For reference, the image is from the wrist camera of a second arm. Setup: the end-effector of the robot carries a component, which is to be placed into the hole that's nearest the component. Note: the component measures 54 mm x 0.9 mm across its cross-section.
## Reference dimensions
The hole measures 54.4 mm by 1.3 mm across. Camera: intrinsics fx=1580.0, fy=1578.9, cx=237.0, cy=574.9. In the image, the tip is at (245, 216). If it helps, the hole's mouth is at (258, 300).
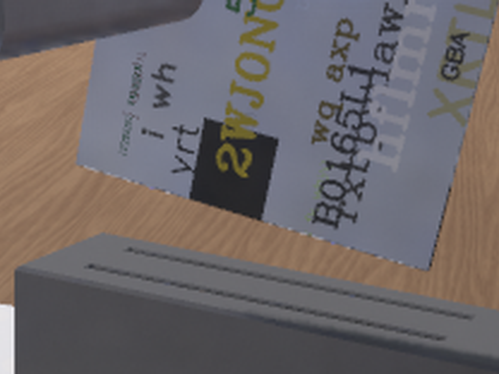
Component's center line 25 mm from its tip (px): (285, 27)
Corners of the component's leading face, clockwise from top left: (83, 167), (87, 167), (419, 268), (417, 269)
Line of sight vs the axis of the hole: 73°
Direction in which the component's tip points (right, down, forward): [-0.20, 0.89, 0.40]
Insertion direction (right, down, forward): [-0.06, 0.89, 0.46]
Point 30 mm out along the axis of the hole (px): (272, 76)
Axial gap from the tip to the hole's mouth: 11 mm
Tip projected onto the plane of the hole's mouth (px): (241, 295)
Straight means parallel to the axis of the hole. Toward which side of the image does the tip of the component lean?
Left
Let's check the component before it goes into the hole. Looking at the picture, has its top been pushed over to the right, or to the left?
Right
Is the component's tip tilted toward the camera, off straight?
Yes.
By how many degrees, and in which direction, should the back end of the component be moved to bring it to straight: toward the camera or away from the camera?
3°, toward the camera
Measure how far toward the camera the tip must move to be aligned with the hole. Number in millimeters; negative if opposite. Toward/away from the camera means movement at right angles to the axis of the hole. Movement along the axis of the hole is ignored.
2
